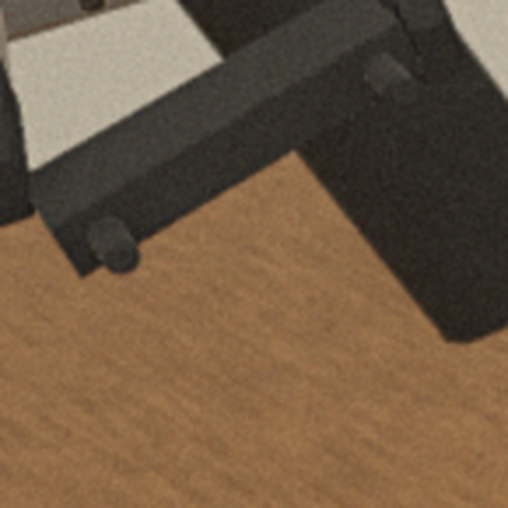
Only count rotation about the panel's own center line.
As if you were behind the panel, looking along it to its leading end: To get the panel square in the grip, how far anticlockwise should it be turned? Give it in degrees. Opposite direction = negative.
10

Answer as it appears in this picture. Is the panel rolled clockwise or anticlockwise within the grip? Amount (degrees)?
Anticlockwise, 10°
